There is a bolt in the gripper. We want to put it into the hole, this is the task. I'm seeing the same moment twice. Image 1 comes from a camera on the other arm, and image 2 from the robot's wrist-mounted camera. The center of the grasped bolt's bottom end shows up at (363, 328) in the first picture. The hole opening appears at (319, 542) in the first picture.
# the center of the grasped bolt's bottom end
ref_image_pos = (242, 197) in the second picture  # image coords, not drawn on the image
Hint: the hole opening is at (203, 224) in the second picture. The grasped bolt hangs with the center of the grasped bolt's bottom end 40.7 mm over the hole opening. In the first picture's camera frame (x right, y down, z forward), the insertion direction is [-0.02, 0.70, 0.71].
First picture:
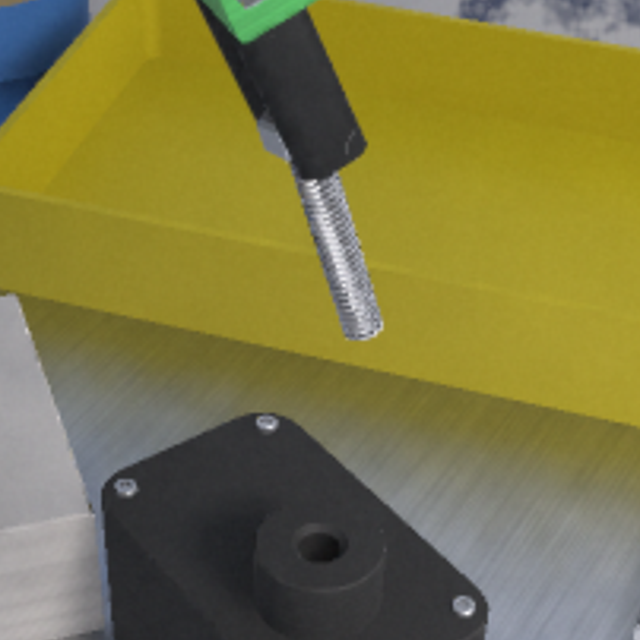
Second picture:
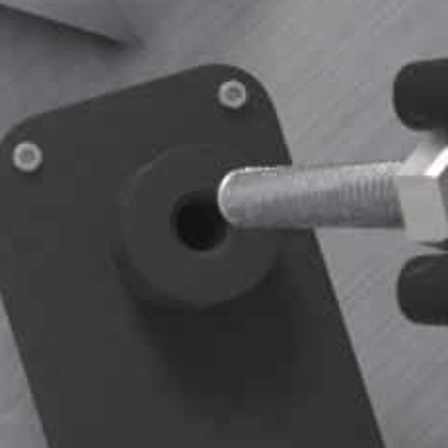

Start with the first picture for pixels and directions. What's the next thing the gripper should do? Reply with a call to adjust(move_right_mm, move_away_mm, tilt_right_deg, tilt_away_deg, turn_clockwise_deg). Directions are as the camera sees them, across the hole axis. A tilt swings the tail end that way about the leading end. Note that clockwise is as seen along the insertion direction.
adjust(-4.8, -3.1, 17, 1, 0)
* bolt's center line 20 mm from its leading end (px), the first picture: (328, 214)
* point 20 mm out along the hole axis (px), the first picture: (324, 449)
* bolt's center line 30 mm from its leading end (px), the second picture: (430, 193)
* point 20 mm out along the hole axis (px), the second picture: (243, 208)
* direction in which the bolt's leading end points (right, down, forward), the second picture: [-0.35, -0.01, 0.94]
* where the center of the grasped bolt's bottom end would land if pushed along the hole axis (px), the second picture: (161, 232)
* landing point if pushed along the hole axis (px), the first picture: (350, 530)
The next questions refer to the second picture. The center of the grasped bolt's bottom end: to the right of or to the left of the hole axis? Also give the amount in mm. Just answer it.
left, 5.6 mm
